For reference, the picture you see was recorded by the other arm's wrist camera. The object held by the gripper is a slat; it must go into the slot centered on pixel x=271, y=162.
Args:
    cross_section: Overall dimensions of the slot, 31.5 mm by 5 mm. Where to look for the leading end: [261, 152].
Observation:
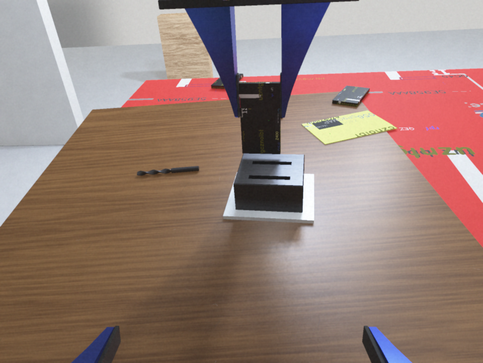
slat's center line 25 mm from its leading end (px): [260, 124]
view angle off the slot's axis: 60°
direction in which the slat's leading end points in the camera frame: [0.05, 0.87, 0.49]
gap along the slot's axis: 4.3 mm
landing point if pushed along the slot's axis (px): [261, 157]
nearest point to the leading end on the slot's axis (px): [271, 158]
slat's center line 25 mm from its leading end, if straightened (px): [260, 124]
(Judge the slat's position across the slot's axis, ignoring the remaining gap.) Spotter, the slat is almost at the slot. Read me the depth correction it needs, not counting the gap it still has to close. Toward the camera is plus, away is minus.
+9.8 mm
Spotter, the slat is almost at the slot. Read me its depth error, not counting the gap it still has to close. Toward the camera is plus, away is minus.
-9.8 mm
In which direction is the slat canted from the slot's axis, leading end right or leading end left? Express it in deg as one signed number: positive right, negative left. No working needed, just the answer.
-1
